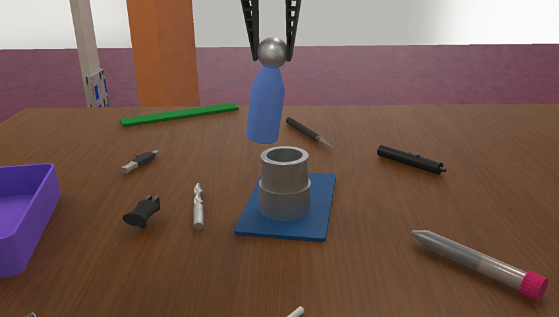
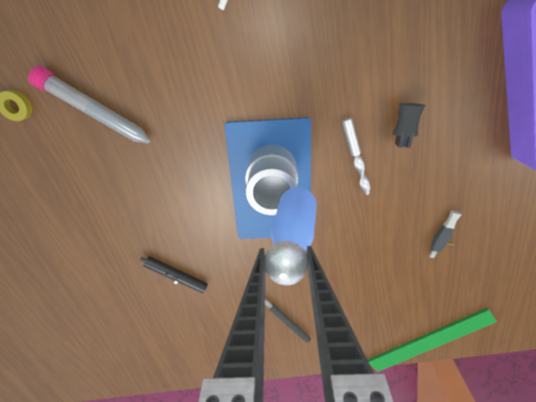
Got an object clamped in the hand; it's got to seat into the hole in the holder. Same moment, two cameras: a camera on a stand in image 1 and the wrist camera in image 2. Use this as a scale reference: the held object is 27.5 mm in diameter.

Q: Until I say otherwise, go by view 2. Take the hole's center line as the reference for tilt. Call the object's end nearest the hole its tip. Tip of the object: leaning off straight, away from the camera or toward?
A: Away

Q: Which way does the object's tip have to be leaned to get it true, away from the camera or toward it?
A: Toward

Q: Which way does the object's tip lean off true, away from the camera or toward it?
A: Away

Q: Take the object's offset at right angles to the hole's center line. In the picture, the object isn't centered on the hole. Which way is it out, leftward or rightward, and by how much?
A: Rightward, 19.6 mm

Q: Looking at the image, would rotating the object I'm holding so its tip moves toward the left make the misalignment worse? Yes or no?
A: No

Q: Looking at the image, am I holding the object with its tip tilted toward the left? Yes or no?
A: No

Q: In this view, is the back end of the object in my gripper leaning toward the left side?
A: Yes

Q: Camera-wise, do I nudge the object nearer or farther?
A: nearer

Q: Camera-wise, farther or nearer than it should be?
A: Farther
